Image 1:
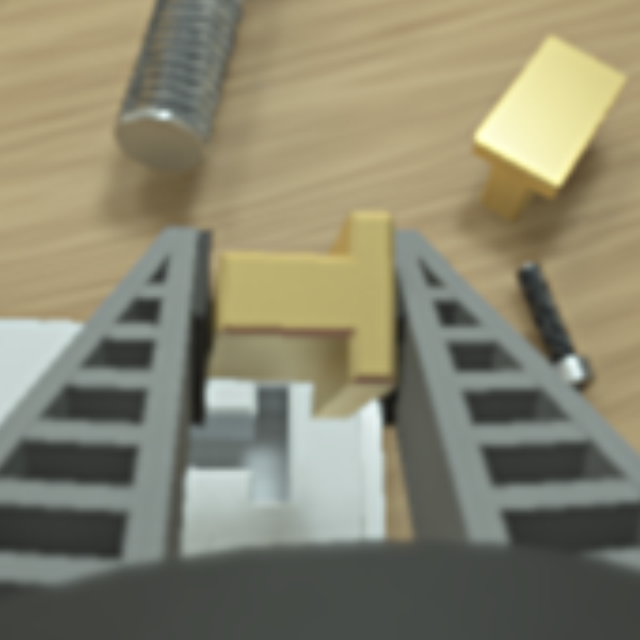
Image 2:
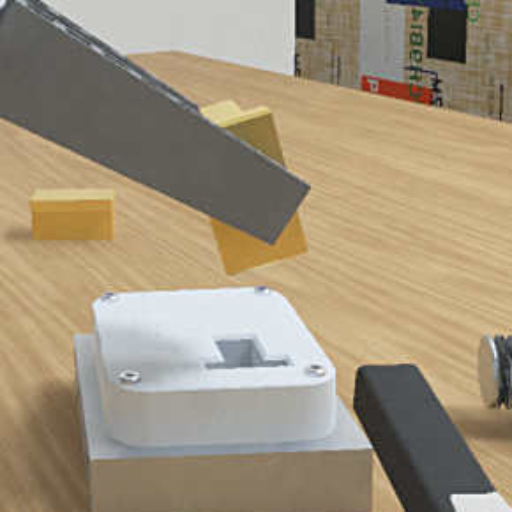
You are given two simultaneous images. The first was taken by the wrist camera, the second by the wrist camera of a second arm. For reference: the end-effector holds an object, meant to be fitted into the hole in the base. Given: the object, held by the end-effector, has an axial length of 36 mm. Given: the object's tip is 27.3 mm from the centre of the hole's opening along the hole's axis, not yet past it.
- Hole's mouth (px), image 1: [227, 439]
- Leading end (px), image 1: [277, 350]
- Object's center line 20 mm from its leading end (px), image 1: [293, 322]
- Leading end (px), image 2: [259, 252]
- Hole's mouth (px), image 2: [240, 350]
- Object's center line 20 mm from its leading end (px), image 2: [237, 175]
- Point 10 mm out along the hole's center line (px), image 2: [240, 312]
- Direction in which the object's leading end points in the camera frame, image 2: [0.30, 0.92, 0.24]
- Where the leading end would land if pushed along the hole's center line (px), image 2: [259, 360]
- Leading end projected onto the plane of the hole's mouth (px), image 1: [269, 421]
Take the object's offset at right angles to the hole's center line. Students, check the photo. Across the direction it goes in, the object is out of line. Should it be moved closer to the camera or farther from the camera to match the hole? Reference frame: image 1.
Closer
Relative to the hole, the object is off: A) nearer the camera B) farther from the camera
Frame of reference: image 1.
B
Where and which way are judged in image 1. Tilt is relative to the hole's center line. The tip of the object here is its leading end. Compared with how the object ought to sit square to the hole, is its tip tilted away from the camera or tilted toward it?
Away from the camera
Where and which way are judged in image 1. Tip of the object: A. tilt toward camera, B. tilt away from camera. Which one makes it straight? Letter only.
A
